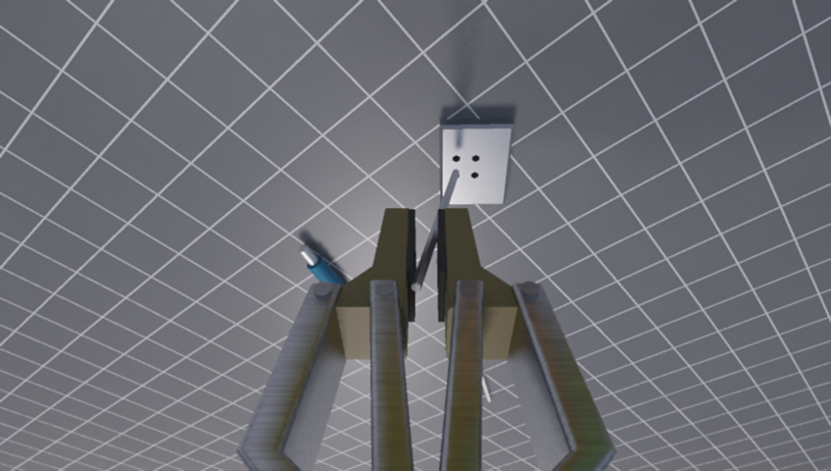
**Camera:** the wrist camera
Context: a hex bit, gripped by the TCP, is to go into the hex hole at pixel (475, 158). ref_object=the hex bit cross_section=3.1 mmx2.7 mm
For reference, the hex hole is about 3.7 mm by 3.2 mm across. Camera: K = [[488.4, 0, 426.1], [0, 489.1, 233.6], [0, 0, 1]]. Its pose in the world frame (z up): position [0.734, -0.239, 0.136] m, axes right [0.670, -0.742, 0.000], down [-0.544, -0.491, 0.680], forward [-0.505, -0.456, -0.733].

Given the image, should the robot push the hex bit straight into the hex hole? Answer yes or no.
No. Tilt the hex bit's rear end 9° right and 14° away from the camera, pivoting on its tip. Move the hex bit 8.4 mm right and 1.1 mm towards the camera. Then push it straight in.
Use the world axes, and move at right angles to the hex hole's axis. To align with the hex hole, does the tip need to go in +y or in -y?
-y
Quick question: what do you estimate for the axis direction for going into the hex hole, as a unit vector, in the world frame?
[0.00, 0.00, -1.00]
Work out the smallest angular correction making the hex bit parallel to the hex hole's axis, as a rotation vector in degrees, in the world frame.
[16, -2, 0]
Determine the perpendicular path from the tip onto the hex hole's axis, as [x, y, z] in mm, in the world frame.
[7.2, -4.6, 0.0]
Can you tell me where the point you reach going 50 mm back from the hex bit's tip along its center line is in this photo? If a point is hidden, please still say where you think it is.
x=434, y=235
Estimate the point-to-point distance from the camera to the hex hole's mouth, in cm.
20.2 cm
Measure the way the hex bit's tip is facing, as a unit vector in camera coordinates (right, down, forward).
[0.19, -0.50, 0.84]
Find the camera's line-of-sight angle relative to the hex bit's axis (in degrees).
24°
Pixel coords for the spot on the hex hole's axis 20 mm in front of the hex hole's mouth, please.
x=479, y=188
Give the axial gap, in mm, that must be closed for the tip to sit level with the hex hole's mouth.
6.3 mm
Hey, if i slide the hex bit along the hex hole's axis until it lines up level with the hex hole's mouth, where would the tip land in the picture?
x=455, y=163
